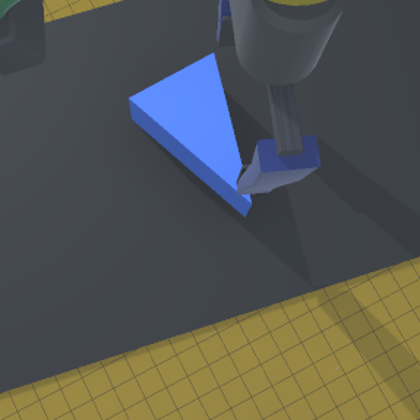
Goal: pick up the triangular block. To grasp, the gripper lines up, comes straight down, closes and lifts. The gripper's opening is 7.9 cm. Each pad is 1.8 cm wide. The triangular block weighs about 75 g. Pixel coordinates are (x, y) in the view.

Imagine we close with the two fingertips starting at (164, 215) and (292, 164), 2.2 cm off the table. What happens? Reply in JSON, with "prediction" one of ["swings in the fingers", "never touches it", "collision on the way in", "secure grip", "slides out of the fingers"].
{"prediction": "secure grip"}
